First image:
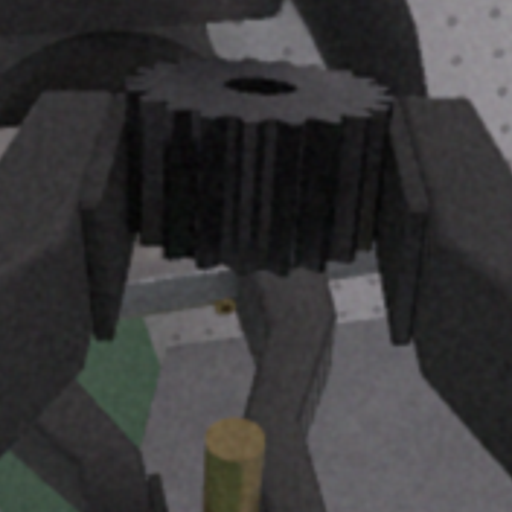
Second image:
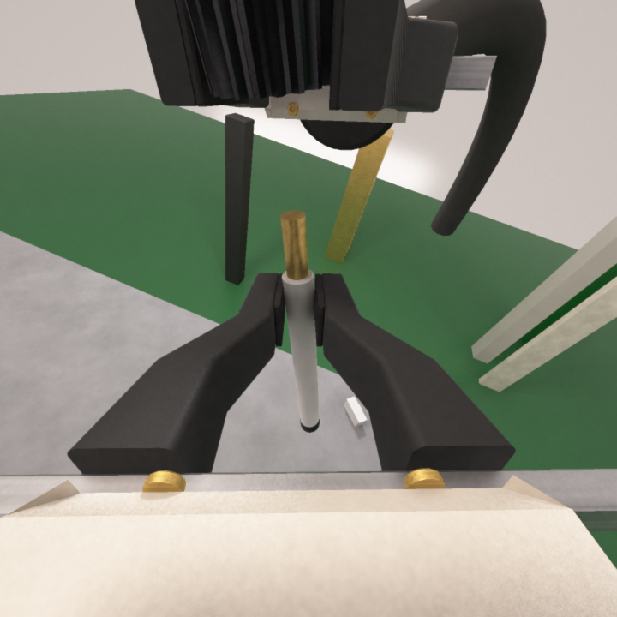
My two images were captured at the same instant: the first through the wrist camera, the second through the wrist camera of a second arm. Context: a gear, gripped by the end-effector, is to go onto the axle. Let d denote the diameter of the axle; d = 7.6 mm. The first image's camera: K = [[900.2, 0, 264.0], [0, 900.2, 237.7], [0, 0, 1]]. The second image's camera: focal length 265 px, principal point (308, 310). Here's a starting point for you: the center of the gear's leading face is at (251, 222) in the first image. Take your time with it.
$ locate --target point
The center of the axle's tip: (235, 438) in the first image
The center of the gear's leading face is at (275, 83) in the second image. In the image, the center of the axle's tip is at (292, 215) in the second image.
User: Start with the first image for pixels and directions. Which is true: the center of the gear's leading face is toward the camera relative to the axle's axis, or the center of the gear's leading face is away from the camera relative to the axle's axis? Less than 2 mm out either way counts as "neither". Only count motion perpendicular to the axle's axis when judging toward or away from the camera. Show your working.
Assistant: The first image: leading end at (251, 222), axle at (235, 438)
The second image: leading end at (275, 83), axle at (292, 215)
Let g be the gap along the axis, d the offset away from the first image's camera, and s the offset to the right in the first image
s ≈ 0.2 mm
In the first image it looks 23.6 mm out along the axis: 0.71 g + 0.7 d = 23.6
In the second image it looks 26.9 mm out along the axis: 0.94 g - 0.32 d + 0.12 s = 26.9
Solving: g = 29.8 mm, d = 3.5 mm
Answer: away

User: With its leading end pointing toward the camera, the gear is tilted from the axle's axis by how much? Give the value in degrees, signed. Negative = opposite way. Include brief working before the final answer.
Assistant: If it were straight, the gear would be seen about 59° from end-on
It's seen about 68° from end-on
Its rear end leans 68 - 59 = 9° away from the camera, so its leading end points toward the camera
Answer: 9
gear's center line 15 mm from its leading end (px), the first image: (260, 90)
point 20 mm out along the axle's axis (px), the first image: (243, 311)
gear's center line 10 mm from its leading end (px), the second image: (266, 15)
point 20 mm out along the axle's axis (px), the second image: (286, 135)
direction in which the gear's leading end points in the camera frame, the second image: [0.08, 0.66, 0.75]
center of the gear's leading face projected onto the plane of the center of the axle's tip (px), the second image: (288, 219)
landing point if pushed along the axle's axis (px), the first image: (238, 420)

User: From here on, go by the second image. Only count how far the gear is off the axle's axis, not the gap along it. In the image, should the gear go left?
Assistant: No

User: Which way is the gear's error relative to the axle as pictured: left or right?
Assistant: Left
